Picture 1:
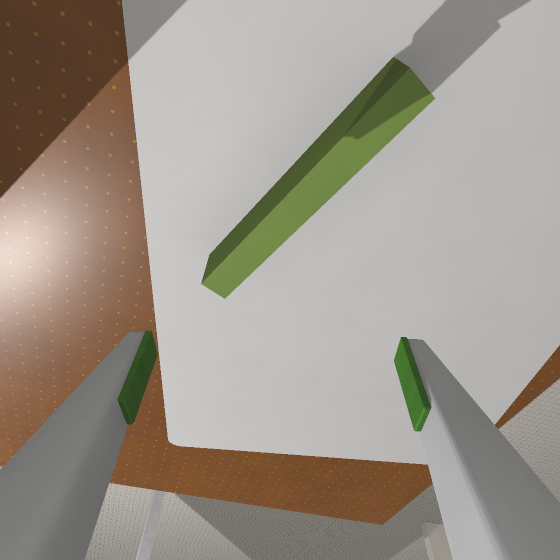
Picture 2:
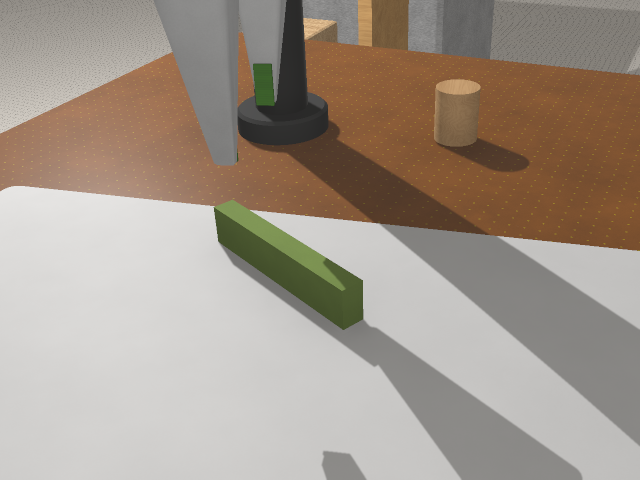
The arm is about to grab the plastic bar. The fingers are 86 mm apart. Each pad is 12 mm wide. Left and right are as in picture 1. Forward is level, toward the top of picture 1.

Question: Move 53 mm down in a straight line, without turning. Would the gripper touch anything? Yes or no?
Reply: No
